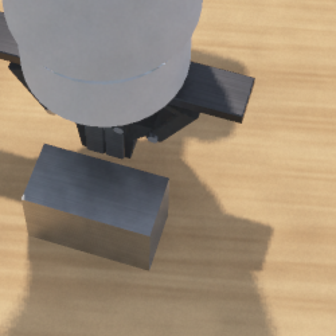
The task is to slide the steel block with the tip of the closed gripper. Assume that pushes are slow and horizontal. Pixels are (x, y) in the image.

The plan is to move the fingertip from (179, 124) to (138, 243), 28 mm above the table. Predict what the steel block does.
It slides, and turns clockwise by about 55° (seen from above).
